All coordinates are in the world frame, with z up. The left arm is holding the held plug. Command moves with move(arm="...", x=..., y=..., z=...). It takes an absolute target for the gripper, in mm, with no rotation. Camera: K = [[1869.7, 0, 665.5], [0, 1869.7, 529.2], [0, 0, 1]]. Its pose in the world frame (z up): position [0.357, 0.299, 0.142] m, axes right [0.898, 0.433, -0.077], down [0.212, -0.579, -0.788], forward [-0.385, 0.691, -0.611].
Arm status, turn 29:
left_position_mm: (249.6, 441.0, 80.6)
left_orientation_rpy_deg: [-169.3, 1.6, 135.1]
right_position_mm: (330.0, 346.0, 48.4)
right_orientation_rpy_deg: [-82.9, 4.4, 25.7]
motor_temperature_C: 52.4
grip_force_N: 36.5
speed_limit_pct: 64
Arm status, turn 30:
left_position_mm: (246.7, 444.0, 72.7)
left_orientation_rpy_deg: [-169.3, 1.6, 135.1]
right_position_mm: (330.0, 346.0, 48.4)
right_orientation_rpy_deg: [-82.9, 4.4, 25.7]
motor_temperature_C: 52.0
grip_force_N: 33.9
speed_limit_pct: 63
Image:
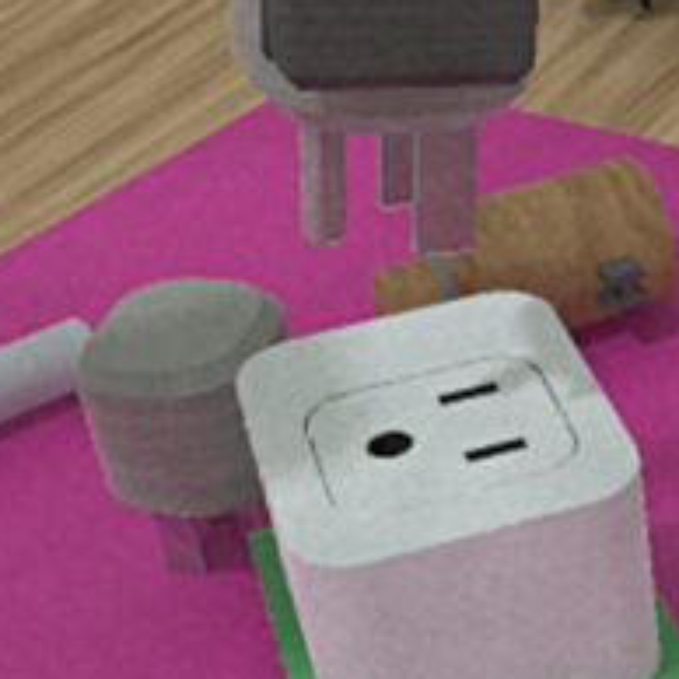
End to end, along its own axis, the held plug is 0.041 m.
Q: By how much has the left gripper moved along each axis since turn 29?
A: (-2.9, 3.0, -7.9)

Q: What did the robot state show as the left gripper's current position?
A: (246.7, 444.0, 72.7)

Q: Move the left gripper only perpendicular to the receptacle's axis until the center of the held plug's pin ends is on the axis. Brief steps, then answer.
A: Now at (246.7, 444.0, 72.7)
Move by (1.9, 1.7, 0.0)
x: 246.7 + 1.9 = 248.6
y: 444.0 + 1.7 = 445.7
z: 72.7 + 0.0 = 72.7
So: move(arm="left", x=248.6, y=445.7, z=72.7)

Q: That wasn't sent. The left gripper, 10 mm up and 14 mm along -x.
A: move(arm="left", x=232.7, y=444.0, z=82.7)
